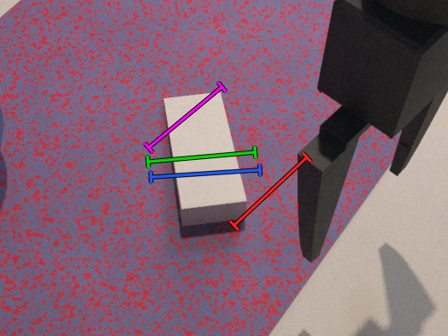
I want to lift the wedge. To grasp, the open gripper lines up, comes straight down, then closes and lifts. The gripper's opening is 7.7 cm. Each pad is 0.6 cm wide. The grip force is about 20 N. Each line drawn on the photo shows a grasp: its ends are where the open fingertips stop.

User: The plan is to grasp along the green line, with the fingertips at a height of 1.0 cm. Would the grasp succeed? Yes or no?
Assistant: Yes
